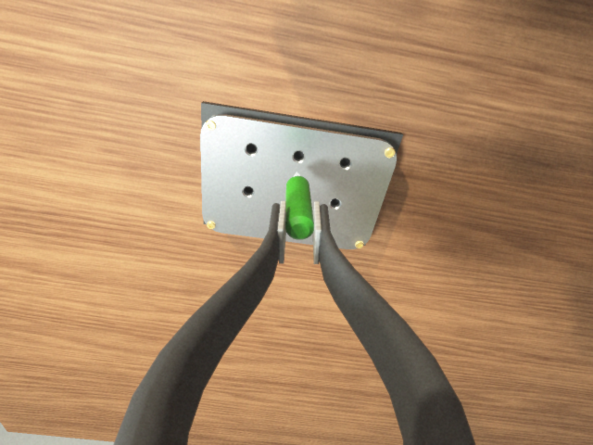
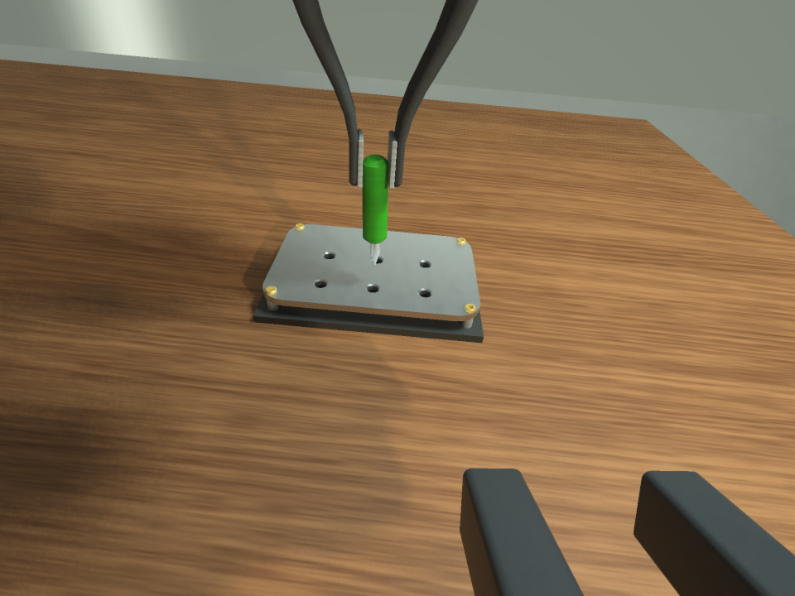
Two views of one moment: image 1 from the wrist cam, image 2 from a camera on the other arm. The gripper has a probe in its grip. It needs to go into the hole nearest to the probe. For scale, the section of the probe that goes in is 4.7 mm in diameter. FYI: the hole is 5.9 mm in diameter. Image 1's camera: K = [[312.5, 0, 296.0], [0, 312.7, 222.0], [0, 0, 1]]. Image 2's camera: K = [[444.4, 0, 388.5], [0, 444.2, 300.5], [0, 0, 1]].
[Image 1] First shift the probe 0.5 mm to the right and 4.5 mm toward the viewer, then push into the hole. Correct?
Not yet. Swing the probe's rear end 2° to the left, pivoting on its tip. Then make that move, and guide it straight in.
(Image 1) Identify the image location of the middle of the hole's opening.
(298, 156)
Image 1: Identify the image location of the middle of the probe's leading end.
(297, 172)
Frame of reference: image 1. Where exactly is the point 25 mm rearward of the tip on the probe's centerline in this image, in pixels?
(298, 196)
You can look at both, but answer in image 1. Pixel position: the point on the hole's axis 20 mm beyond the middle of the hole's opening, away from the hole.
(298, 172)
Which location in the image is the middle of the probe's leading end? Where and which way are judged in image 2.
(374, 264)
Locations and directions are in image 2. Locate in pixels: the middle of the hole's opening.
(372, 288)
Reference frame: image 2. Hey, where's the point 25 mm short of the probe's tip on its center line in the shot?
(374, 218)
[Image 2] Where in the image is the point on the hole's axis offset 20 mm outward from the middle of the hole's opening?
(374, 253)
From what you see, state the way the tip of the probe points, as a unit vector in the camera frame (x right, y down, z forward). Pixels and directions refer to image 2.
[-0.03, 0.78, 0.62]
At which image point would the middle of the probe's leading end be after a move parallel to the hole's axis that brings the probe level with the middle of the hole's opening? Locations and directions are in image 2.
(373, 282)
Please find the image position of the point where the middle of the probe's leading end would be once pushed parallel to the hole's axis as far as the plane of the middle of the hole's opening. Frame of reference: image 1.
(297, 164)
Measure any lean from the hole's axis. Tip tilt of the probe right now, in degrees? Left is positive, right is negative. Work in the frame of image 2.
-2°
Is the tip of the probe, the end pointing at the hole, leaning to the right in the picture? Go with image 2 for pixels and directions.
Yes
